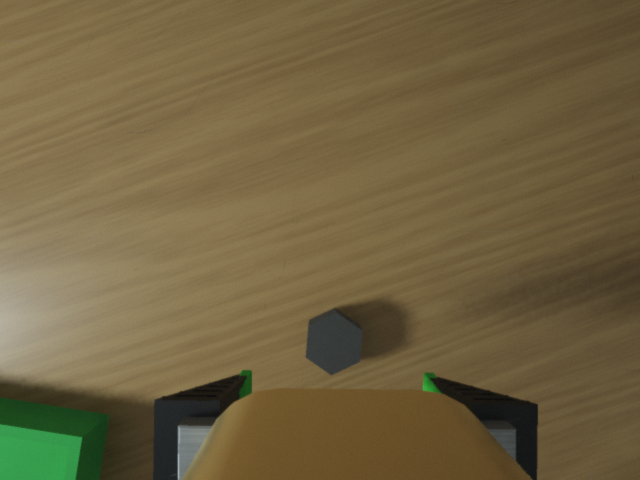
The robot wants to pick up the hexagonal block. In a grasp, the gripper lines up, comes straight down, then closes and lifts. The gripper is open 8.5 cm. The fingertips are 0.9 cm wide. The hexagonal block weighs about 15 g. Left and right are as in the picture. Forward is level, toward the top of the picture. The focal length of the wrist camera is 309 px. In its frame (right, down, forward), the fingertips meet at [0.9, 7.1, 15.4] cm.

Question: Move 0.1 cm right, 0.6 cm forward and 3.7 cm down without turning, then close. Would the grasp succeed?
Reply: No.

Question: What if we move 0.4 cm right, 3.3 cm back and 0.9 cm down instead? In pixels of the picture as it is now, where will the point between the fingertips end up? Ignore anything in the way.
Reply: [343, 437]
